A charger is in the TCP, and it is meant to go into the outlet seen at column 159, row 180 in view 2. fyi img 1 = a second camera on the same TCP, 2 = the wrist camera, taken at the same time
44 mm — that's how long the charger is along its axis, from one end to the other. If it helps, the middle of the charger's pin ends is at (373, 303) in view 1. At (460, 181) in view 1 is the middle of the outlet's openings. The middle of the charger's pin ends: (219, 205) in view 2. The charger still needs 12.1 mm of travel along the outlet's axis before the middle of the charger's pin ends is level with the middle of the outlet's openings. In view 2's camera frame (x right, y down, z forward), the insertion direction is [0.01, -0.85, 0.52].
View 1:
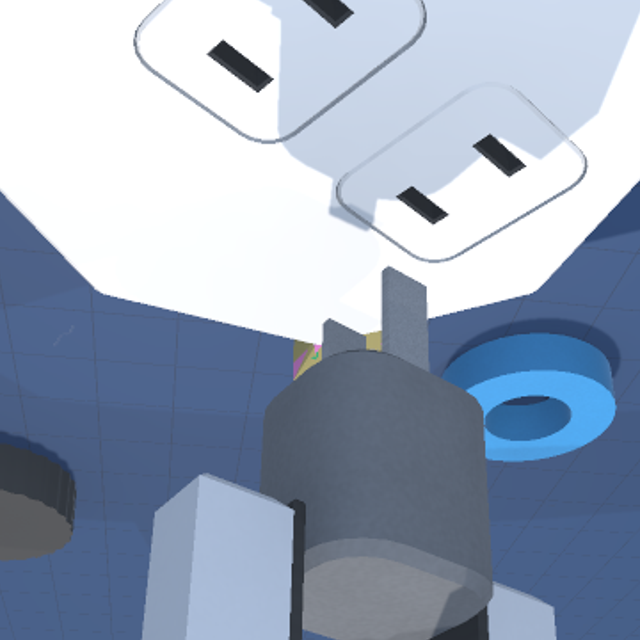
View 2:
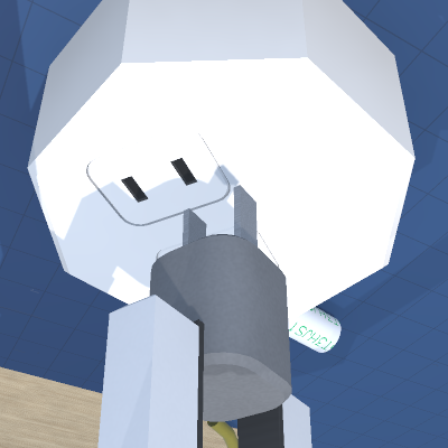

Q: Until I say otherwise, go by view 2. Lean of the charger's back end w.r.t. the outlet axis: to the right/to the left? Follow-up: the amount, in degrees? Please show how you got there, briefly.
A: Tip at (219, 205)
30 mm back along its center line: (219, 327)
If it were straight, that would be at (218, 321)
The difference has a component of 1.8 px to the right
At about 5.27 px/mm, that's 1.8 / 5.27 = 0.3 mm
Its back end leans asin(0.3 / 30) = 1° that way, so its tip points to the left
Answer: 1° right
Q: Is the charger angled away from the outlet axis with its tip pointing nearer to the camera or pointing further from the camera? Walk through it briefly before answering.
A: If it were straight, the charger would be seen about 45° from end-on
It's seen about 49° from end-on
Its back end leans 49 - 45 = 4° further from the camera, so its tip points nearer to the camera
Answer: Nearer
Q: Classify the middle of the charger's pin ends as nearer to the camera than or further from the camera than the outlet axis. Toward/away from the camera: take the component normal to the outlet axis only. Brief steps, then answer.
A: View 2: tip at (219, 205), outlet at (159, 180)
View 1: tip at (373, 303), outlet at (460, 181)
Let g be the gap along the axis, d the offset away from view 2's camera, and s the offset to the right in view 2
s ≈ 13.4 mm
In view 2 it looks 3.6 mm out along the axis: 0.69 g + 0.72 d - 0.04 s = 3.6
In view 1 it looks 13.8 mm out along the axis: 0.74 g - 0.67 d + 0.08 s = 13.8
Solving: g = 12.0 mm, d = -5.7 mm
Answer: Nearer
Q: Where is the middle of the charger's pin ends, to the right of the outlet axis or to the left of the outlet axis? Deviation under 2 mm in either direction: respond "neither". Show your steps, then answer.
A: Tip at (219, 205), outlet at (159, 180)
Gap along the axis ≈ 12.1 mm
Pushed straight in, it lands at (220, 164)
Its miss has a component of 60.1 px to the right
Scale that way ≈ 4.5 px/mm
Offset = 60.1 / 4.5 = 13.4 mm
Answer: Right
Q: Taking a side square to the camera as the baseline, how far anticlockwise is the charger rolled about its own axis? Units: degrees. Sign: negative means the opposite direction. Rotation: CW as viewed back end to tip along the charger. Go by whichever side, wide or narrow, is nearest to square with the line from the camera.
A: +34
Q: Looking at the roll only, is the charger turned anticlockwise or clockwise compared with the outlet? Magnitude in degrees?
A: 9° anticlockwise
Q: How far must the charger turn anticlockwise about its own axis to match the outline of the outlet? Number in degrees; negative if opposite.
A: -9
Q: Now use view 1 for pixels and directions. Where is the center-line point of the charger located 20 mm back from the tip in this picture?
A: (373, 429)
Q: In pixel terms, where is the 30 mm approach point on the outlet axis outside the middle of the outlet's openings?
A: (475, 379)
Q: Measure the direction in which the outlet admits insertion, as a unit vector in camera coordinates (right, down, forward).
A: [-0.03, -0.92, 0.40]
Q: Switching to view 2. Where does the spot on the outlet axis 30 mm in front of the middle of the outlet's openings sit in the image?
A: (151, 285)
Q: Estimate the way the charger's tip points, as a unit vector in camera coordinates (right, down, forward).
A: [0.00, -0.89, 0.46]
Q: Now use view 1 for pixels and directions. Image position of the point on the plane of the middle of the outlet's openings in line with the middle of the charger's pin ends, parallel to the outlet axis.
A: (370, 230)
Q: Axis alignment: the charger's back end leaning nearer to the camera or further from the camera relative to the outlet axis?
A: Nearer
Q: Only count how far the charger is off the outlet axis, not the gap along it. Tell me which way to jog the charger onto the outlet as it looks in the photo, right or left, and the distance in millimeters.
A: Right, 12.2 millimeters
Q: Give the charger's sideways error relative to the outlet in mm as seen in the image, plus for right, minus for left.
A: -12.2 mm
